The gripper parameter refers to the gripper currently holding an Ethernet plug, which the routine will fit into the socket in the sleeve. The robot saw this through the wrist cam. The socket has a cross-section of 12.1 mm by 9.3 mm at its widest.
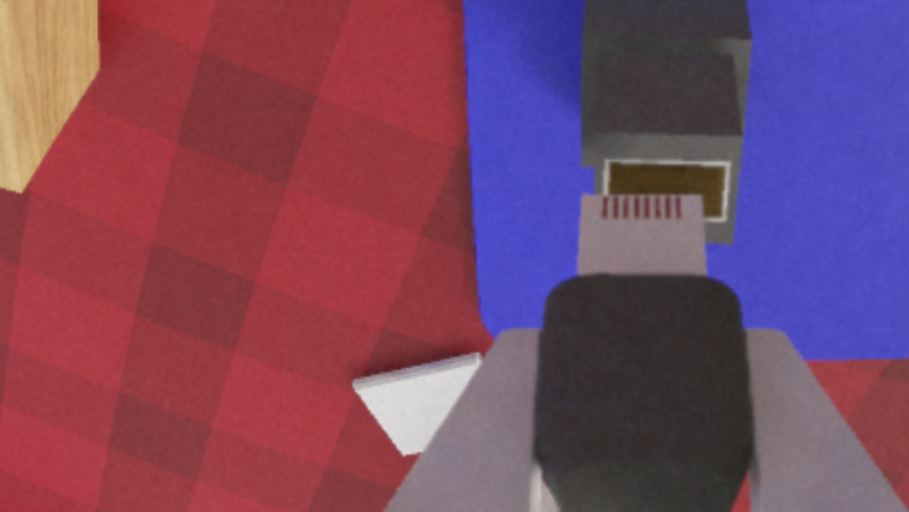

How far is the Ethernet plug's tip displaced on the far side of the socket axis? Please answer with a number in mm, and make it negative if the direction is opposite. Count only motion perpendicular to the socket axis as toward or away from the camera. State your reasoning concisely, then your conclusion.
Leading end at (641, 219), socket at (666, 190)
Gap along the axis ≈ 7.7 mm
Pushed straight in, it lands at (641, 173)
Its miss has a component of 17.9 px closer to the camera
Scale that way ≈ 7.62 px/mm
Offset = 17.9 / 7.62 = 2.3 mm
So: -2.3
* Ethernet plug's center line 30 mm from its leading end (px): (644, 449)
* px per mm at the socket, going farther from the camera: 7.5
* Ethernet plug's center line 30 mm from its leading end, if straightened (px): (644, 449)
